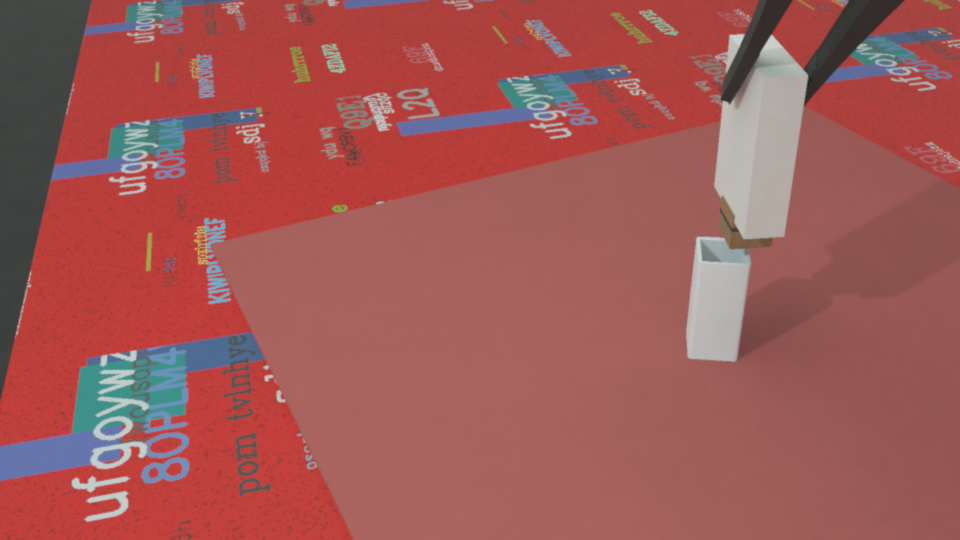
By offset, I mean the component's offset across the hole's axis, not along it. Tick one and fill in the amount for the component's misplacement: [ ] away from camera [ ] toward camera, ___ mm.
Away from camera, 2.4 mm
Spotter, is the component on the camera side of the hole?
No
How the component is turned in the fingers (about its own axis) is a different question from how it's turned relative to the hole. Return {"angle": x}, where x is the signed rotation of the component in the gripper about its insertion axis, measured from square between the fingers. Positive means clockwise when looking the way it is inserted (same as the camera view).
{"angle": -12}
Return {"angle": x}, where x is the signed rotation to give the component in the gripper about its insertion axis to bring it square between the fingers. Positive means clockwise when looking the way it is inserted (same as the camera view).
{"angle": 12}
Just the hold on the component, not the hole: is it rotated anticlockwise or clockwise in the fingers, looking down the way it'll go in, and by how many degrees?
Anticlockwise, 12°
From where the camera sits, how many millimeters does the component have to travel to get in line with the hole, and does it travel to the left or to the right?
8.2 mm, to the left
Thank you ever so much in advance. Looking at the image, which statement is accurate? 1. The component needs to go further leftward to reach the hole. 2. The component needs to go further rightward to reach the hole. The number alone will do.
1
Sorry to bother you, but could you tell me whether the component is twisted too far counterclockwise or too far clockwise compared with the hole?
Counterclockwise
